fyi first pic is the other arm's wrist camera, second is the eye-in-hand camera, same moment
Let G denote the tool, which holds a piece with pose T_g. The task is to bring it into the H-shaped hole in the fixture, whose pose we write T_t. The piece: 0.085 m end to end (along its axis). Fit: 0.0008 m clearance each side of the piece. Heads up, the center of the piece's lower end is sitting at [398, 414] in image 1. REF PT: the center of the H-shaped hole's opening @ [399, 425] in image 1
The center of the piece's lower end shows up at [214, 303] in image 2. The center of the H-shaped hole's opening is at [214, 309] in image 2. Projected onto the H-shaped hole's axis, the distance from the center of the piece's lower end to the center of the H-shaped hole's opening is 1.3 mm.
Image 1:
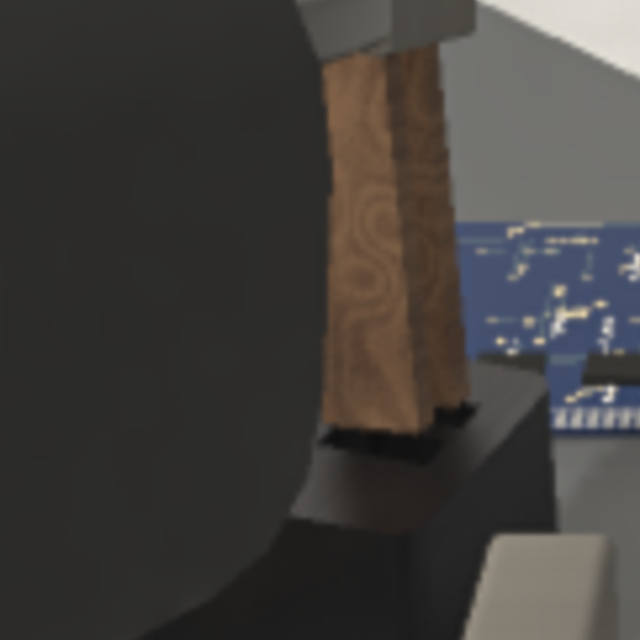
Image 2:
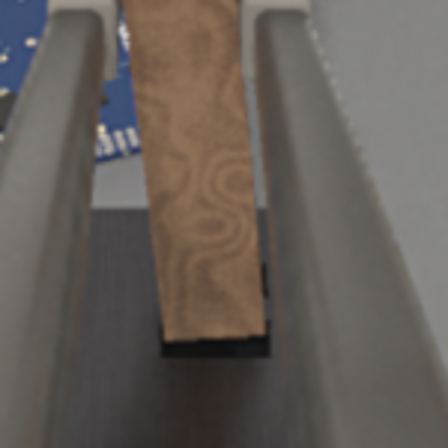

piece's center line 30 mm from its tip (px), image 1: [370, 132]
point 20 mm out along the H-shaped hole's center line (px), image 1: [382, 252]
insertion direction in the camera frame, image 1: [0.01, 0.88, 0.47]
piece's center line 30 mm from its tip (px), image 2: [192, 91]
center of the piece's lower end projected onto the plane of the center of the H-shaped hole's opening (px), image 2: [214, 310]
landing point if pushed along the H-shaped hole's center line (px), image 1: [399, 426]

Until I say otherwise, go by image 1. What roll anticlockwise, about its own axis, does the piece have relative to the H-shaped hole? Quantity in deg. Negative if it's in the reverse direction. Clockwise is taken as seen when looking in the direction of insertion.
0

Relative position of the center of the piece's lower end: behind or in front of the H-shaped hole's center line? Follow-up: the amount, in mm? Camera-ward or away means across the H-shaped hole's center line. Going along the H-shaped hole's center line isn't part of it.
0 mm

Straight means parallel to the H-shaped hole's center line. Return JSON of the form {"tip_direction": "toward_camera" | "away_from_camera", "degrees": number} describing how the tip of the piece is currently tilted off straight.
{"tip_direction": "toward_camera", "degrees": 10}

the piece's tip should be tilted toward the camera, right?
no
